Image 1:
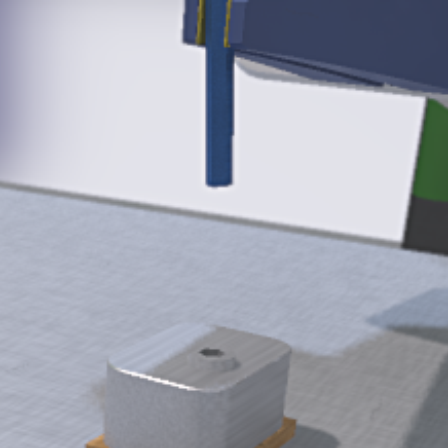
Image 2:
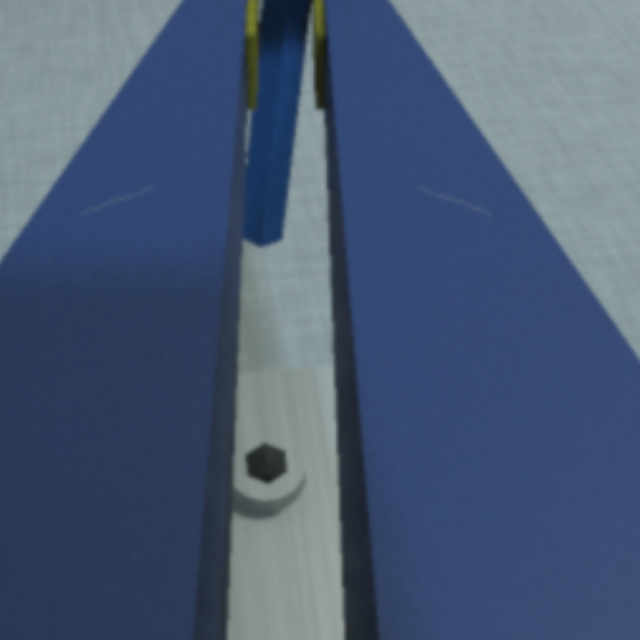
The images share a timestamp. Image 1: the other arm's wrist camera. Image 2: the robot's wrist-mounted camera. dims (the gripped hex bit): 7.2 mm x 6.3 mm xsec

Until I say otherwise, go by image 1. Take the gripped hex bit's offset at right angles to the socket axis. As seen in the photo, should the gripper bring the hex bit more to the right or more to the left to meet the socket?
It should bring it more to the right.
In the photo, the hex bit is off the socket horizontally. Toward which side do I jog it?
The right side
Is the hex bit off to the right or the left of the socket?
It's off to the left.
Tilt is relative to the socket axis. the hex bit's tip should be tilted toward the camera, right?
no
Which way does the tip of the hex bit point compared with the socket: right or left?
Right
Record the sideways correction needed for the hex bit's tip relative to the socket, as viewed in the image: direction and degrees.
Left, 5°
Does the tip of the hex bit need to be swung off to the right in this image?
No.
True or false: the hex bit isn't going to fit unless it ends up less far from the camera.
False
